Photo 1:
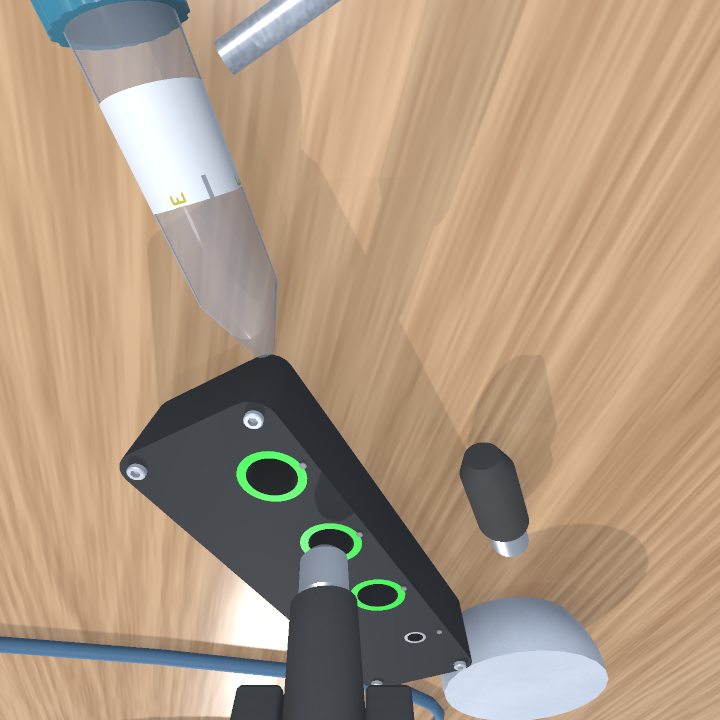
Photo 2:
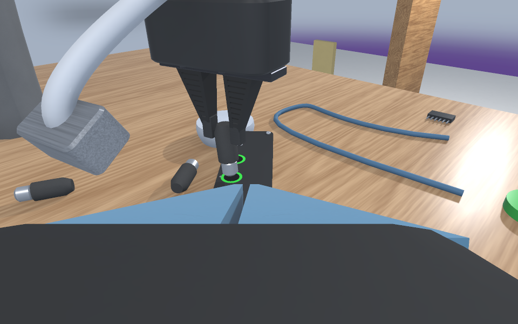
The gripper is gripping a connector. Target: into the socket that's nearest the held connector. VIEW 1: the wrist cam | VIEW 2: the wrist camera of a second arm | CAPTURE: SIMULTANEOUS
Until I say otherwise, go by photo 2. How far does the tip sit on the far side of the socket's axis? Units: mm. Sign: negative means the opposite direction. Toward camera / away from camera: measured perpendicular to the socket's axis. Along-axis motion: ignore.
-3.5
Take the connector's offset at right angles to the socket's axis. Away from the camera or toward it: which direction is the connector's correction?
Away from the camera.
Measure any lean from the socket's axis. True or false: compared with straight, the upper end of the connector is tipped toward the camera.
False
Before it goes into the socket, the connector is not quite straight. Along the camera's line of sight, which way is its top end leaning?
Away from the camera
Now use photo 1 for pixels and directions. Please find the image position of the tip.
(323, 554)
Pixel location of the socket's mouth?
(331, 543)
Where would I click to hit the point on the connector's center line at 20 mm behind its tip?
(324, 629)
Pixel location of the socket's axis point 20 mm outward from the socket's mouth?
(326, 612)
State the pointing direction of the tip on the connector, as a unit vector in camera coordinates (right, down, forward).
[-0.08, -0.50, 0.86]
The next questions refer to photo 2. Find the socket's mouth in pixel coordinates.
(231, 176)
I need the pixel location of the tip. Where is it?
(230, 173)
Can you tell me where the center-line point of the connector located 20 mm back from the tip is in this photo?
(227, 152)
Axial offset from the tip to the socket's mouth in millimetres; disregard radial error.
5.7 mm
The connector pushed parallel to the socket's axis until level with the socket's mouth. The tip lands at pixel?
(231, 179)
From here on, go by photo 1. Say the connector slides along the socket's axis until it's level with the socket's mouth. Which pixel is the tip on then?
(325, 537)
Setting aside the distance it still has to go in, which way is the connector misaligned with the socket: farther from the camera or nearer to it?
Nearer
